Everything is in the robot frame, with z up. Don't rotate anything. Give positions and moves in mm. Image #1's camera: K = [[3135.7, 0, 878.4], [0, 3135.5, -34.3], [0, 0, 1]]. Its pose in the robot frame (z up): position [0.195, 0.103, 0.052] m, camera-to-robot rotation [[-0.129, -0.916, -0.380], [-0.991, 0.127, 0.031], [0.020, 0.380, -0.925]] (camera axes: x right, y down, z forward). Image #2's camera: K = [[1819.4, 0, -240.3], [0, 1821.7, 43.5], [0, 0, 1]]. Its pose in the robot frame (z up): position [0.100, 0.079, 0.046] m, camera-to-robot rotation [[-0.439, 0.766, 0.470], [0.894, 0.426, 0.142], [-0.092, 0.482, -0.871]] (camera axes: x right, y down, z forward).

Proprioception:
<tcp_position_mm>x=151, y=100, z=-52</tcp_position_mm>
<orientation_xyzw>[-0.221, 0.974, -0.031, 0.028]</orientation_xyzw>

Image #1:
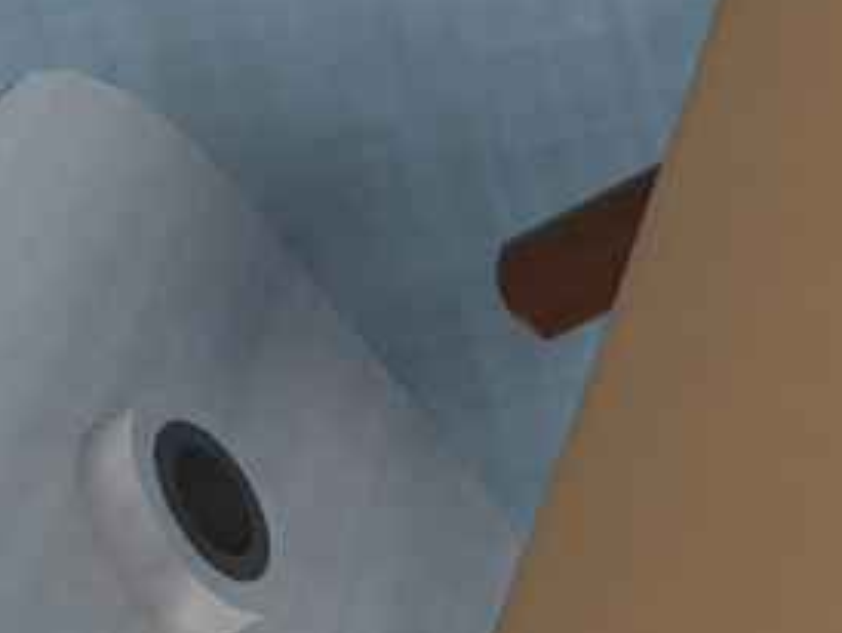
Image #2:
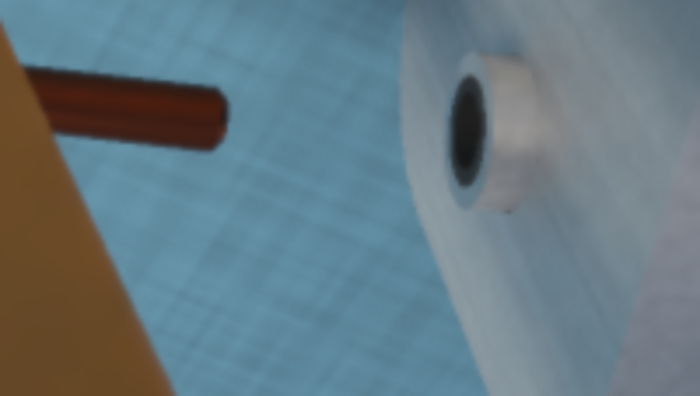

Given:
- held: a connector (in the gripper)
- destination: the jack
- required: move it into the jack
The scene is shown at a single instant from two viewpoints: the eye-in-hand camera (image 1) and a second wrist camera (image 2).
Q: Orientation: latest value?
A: [-0.221, 0.974, -0.031, 0.028]
